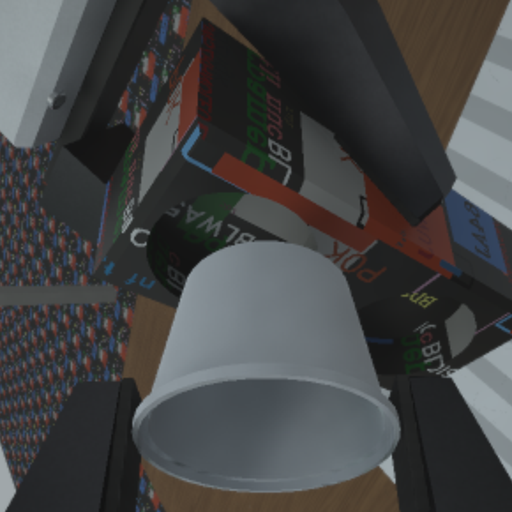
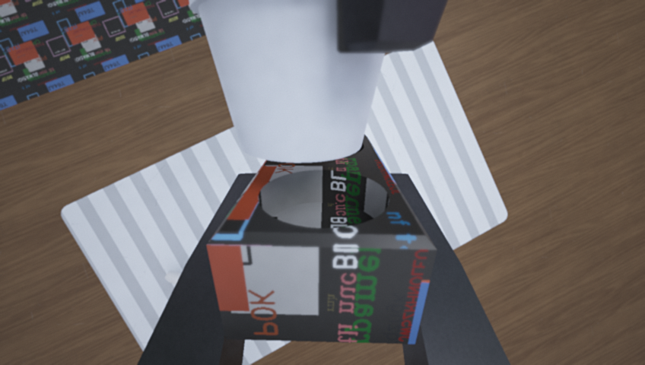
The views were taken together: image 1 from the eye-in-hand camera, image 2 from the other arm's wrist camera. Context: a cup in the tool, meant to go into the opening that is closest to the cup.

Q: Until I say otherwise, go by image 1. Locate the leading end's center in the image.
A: [267, 300]

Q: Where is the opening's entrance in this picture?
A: [233, 260]

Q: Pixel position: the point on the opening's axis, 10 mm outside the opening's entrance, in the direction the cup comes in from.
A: [233, 296]

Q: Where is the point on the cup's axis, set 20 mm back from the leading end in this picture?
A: [267, 386]

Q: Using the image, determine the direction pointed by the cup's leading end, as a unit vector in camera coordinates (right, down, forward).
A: [-0.02, -0.87, 0.49]

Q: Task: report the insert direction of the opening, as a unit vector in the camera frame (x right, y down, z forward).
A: [-0.03, -0.88, 0.48]

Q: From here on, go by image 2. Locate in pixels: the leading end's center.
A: [301, 142]

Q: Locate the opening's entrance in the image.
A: [323, 192]

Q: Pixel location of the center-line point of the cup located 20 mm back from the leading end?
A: [300, 64]

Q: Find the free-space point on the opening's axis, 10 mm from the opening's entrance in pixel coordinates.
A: [324, 159]

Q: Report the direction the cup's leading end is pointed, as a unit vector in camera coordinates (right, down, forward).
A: [-0.01, 0.91, 0.41]

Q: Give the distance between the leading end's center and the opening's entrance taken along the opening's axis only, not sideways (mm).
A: 13.5

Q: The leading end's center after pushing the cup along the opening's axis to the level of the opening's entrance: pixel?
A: [302, 186]

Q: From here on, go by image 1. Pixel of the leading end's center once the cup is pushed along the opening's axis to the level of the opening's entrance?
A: [266, 250]

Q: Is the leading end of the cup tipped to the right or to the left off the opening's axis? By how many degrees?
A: 1° right

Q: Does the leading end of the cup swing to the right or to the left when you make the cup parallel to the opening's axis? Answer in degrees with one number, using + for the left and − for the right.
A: +1

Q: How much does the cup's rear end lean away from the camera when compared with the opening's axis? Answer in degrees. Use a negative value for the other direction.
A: 0

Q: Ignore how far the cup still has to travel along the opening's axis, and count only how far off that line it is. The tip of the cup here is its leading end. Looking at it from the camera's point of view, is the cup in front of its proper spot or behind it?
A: front

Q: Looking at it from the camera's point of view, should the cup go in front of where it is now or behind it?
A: behind

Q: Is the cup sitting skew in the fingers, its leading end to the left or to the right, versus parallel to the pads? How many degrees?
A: 1° right
